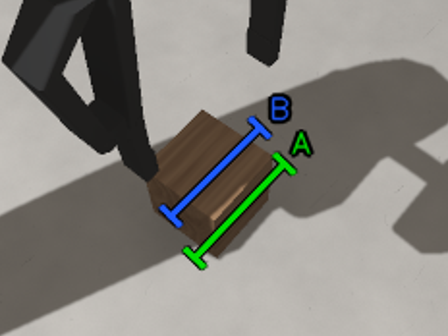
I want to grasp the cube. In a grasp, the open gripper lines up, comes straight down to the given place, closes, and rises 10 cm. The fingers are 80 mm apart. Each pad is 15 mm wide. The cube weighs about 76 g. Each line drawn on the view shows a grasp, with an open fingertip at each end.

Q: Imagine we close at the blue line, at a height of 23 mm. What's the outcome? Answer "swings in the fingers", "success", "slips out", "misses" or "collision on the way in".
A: success
